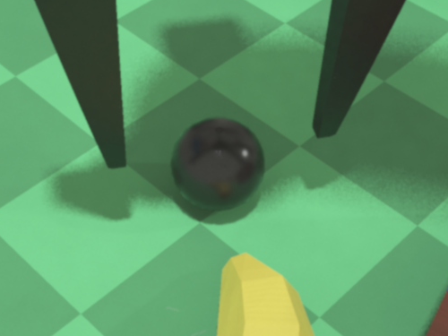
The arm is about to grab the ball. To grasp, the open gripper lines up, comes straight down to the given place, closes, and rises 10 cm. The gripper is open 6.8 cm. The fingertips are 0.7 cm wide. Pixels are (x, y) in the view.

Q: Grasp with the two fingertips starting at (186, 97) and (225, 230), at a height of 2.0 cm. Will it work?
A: Yes.
